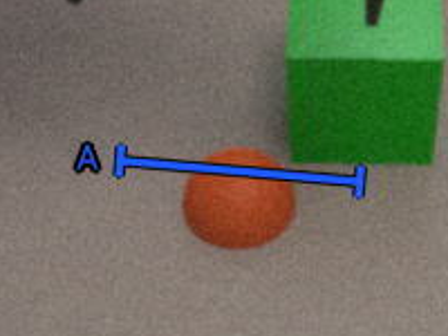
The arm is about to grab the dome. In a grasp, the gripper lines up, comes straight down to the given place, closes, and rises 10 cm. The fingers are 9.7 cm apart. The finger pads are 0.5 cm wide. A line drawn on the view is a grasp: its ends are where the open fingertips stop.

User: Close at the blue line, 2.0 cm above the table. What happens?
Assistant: It slips out of the fingers as they lift.
